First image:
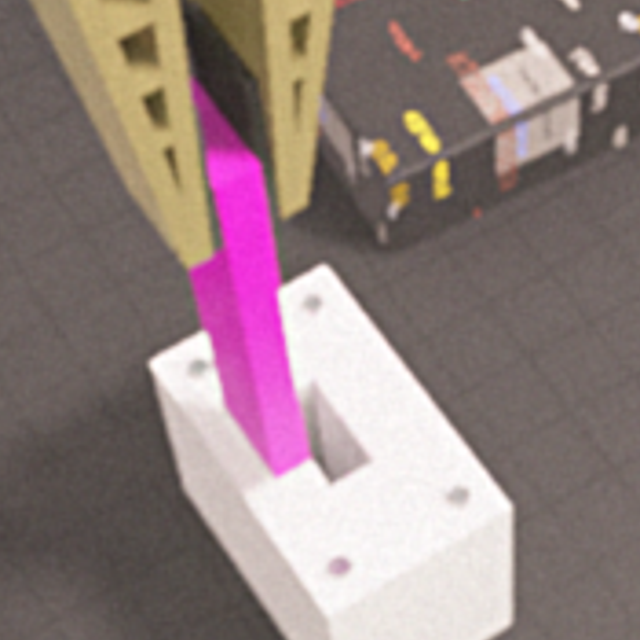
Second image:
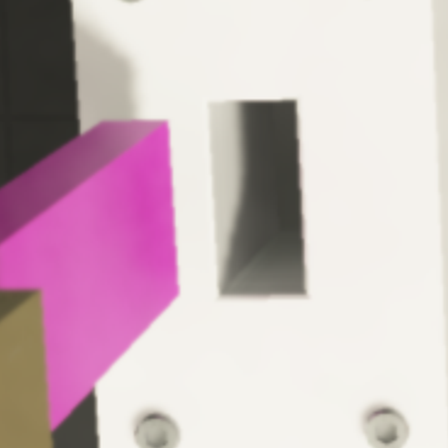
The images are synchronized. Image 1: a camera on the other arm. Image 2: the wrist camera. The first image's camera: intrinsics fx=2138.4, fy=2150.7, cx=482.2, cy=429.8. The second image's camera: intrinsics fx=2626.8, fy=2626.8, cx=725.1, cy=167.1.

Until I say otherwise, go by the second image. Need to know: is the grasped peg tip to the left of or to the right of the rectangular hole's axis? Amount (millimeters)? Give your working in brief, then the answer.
Leading end at (141, 208), rectangular hole at (256, 198)
Gap along the axis ≈ 7.0 mm
Pushed straight in, it lands at (158, 194)
Its miss has a component of 97.8 px to the left
Scale that way ≈ 11.08 px/mm
Offset = 97.8 / 11.08 = 8.8 mm
Final answer: left, 8.8 mm
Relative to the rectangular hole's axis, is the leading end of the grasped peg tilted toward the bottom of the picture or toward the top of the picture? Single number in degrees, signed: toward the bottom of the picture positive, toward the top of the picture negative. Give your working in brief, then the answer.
Leading end at (141, 208)
30 mm back along its center line: (49, 286)
If it were straight, that would be at (55, 276)
The difference has a component of 9.9 px toward the bottom of the picture
At about 12.85 px/mm, that's 9.9 / 12.85 = 0.8 mm
Its rear end leans asin(0.8 / 30) = 2° that way, so its leading end points toward the top of the picture
Final answer: -2
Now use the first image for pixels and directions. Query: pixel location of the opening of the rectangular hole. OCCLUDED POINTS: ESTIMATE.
(321, 431)
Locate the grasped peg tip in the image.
(265, 433)
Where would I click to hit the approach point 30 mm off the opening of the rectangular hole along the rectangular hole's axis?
(304, 323)
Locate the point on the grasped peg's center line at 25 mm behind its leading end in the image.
(247, 347)
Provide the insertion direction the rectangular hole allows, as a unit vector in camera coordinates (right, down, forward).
[0.01, 0.51, 0.86]
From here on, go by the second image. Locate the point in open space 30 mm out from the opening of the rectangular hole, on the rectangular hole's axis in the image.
(189, 263)
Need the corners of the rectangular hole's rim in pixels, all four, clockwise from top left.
(206, 101), (296, 99), (305, 295), (216, 297)
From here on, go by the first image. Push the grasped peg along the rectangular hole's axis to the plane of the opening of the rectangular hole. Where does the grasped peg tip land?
(270, 456)
